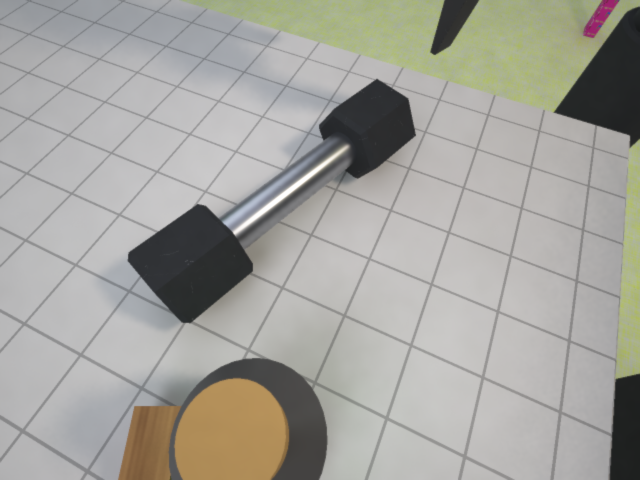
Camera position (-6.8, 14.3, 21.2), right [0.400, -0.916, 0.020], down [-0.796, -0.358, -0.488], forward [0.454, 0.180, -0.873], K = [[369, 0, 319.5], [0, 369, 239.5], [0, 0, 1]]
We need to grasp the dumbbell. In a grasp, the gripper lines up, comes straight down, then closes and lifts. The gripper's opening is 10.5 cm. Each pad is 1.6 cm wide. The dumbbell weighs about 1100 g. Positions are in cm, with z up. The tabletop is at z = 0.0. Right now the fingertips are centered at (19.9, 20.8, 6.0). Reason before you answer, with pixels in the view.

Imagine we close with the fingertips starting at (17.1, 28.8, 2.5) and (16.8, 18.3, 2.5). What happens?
Open fingertips: (268, 51) and (391, 90)
Their height above the table: 2.5 cm
Way in: clear.
Between the pads: nothing. They close 0.7 cm to the side of it.
Answer: The fingers miss it, and close on air.
